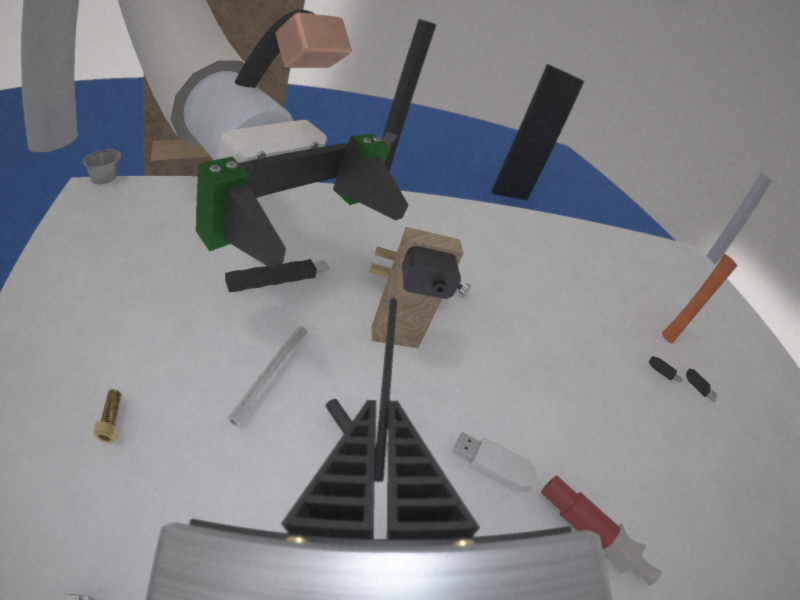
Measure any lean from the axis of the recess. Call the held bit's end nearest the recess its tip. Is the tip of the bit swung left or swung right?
It's swung right.
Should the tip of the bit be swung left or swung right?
It should be swung left.
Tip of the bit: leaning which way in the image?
Right
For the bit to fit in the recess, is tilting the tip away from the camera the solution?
No
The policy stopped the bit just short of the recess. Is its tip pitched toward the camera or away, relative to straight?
Its tip is pitched away from the camera.
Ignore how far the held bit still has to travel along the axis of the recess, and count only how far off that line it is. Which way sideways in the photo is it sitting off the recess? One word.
left
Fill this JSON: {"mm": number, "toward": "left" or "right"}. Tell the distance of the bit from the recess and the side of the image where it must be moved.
{"mm": 20.7, "toward": "right"}
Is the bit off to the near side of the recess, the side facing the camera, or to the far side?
near
